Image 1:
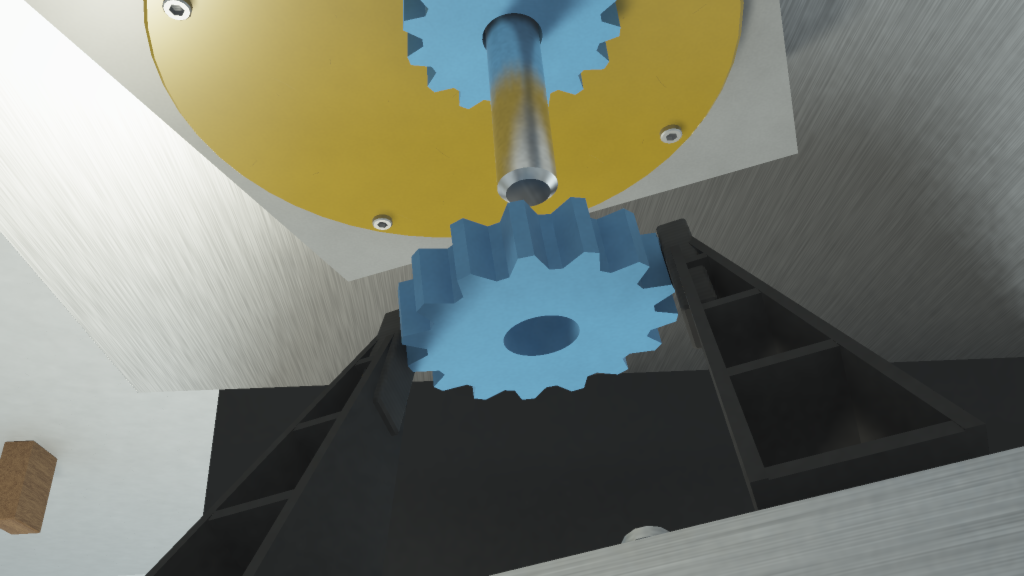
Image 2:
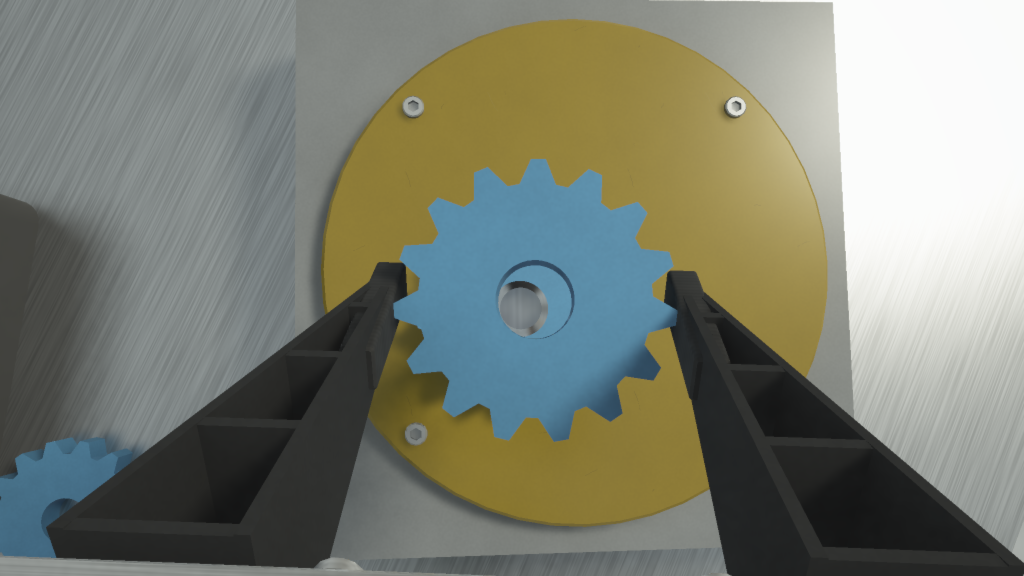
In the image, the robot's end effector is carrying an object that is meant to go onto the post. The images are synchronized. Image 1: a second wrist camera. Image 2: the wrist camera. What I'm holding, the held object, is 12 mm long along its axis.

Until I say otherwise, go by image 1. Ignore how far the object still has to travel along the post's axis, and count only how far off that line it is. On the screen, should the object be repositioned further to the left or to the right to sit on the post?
It should be repositioned further to the right.

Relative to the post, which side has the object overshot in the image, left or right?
Left

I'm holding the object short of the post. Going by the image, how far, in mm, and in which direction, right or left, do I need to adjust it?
1.1 mm, right

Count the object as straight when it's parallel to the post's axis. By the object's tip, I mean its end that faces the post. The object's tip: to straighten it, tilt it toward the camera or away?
Toward, by 3°.

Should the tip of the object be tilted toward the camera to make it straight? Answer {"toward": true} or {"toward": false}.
{"toward": true}

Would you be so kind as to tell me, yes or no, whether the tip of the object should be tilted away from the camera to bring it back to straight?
No

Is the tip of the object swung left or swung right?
It's swung left.

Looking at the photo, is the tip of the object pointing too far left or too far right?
It's pointing too far left.
